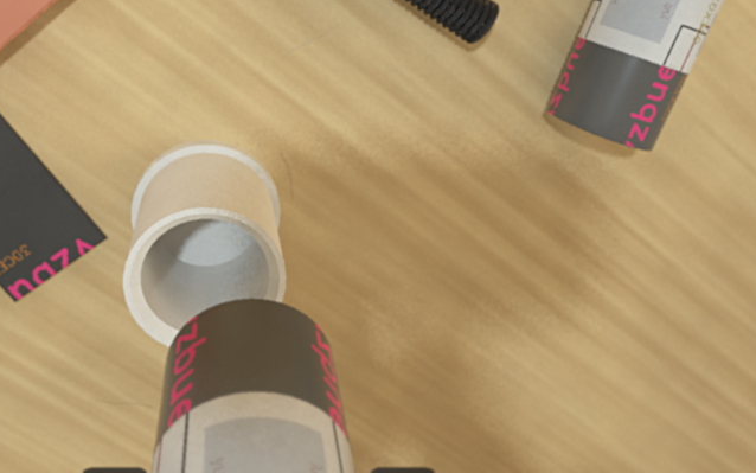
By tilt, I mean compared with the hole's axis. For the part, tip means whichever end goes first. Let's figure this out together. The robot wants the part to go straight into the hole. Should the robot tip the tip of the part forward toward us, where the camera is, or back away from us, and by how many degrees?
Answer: Back away from us, 5 degrees.
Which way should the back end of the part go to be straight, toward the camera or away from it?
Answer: Toward the camera, by 5°.
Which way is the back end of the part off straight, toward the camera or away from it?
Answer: Away from the camera, by 5°.
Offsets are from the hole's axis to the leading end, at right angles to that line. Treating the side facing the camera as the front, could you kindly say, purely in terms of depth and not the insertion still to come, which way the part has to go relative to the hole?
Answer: Toward the back
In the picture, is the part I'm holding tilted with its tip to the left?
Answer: No
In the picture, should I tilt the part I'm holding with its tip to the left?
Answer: Yes
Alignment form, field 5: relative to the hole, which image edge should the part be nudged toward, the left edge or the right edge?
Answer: Left edge
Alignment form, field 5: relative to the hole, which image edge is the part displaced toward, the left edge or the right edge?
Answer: Right edge
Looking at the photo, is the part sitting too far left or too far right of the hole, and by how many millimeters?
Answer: Too far right, 7.4 mm
